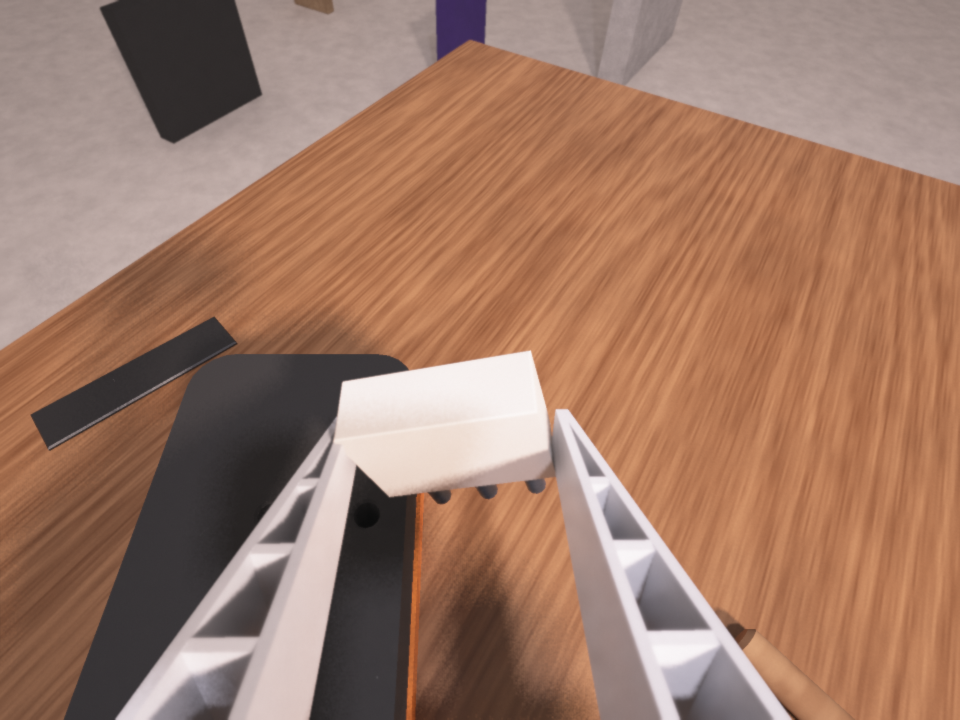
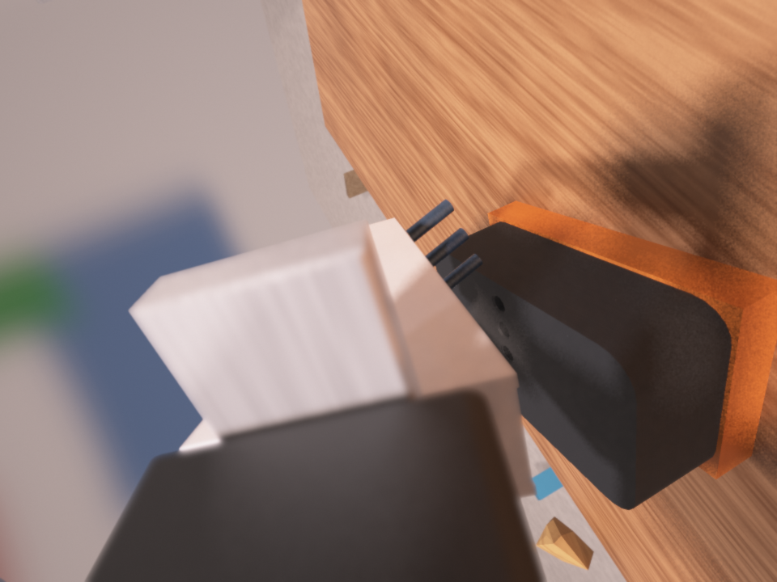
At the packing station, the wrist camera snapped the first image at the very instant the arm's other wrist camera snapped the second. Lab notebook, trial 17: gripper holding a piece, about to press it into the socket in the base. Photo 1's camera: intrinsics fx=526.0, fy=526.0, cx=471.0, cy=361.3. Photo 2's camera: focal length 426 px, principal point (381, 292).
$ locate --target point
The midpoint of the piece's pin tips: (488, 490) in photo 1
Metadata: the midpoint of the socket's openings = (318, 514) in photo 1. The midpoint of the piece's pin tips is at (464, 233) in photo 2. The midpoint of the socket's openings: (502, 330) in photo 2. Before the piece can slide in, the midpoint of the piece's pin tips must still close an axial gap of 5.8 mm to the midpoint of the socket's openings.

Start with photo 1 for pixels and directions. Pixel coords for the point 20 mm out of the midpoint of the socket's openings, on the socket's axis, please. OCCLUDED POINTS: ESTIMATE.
(299, 481)

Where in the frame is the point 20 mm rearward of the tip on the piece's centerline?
(468, 456)

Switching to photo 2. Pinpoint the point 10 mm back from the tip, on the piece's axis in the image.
(441, 251)

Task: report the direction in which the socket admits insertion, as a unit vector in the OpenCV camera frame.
[0.89, -0.41, 0.19]

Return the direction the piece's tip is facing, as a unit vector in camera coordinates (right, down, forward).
[0.78, -0.63, 0.07]

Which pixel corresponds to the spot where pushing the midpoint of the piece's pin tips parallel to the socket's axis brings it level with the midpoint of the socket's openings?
(478, 226)

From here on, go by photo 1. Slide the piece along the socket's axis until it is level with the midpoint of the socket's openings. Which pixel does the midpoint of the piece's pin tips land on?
(487, 499)

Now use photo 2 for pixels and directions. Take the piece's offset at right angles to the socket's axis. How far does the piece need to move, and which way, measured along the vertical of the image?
37.4 mm toward the bottom

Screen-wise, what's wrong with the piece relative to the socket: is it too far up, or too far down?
It's too far up on the screen.
